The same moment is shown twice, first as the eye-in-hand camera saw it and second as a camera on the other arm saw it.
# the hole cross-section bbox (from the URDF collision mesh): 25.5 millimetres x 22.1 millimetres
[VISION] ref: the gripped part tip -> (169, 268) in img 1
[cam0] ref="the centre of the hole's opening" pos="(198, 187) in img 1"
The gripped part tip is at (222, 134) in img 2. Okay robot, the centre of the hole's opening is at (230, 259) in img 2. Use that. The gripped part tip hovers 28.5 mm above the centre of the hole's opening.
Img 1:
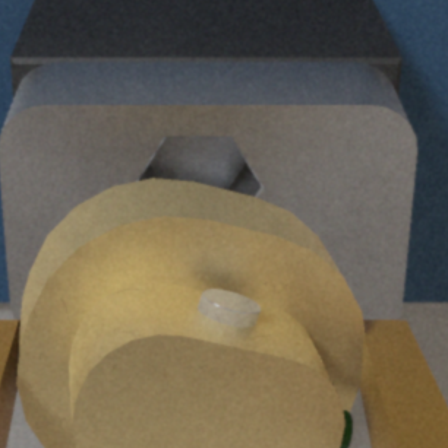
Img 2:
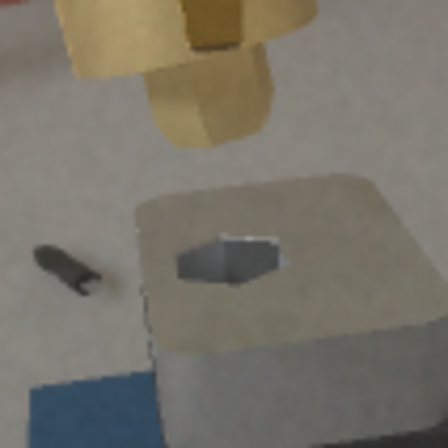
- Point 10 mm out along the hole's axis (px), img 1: (198, 213)
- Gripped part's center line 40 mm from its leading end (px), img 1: (201, 391)
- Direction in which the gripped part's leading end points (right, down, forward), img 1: [-0.13, -0.27, 0.95]
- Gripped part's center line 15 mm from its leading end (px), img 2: (203, 59)
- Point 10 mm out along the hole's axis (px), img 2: (225, 214)
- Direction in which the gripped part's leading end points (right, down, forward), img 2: [0.23, 0.93, 0.30]
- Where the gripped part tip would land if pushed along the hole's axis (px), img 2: (235, 268)
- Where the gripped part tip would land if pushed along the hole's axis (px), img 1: (172, 189)
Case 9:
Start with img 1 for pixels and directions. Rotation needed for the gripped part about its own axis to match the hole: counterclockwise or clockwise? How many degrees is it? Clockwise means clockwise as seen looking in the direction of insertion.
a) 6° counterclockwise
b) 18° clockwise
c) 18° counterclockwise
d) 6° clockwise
c
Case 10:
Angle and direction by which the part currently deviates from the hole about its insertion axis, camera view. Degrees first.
18° clockwise
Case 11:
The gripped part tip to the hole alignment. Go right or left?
Right
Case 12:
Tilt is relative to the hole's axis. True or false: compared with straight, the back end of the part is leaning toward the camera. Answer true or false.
true
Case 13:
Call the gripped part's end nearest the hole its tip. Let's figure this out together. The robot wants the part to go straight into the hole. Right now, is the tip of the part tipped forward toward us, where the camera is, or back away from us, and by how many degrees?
Back away from us, 8 degrees.
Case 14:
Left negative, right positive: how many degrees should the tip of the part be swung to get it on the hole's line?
7°
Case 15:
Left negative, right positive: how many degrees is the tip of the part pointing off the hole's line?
-7°
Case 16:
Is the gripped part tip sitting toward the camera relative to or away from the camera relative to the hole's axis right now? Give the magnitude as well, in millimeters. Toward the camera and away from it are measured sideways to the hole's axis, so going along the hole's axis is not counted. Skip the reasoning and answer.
Away, 0.5 mm
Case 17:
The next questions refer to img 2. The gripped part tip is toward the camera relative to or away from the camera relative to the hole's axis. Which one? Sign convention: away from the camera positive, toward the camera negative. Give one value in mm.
-5.2
